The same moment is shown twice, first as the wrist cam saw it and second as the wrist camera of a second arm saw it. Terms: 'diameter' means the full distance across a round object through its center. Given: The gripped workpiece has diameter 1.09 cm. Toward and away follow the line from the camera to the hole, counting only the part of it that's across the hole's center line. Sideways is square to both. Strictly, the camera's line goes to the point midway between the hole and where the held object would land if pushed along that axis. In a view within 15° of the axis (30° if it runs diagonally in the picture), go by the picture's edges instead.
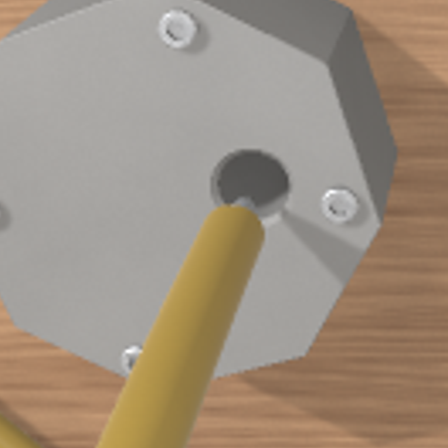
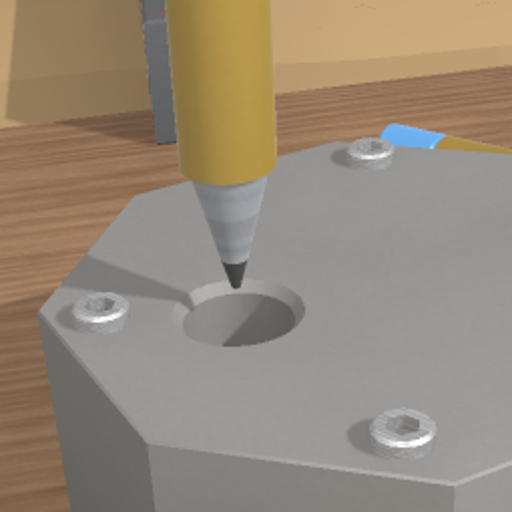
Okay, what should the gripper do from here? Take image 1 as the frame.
It's lined up and straight, so slide it straight in.
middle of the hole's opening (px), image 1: (252, 188)
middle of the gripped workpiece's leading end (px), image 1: (249, 197)
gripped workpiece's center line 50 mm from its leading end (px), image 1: (187, 337)
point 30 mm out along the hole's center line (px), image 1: (218, 263)
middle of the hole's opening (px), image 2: (238, 311)
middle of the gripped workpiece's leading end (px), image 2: (236, 286)
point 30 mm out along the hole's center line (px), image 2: (221, 55)
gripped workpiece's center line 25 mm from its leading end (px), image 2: (222, 73)
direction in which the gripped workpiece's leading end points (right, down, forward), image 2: [0.05, 0.76, 0.65]
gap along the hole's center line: 0.3 cm
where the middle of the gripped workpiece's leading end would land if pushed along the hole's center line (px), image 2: (237, 310)
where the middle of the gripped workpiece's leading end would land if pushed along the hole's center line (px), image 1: (252, 190)
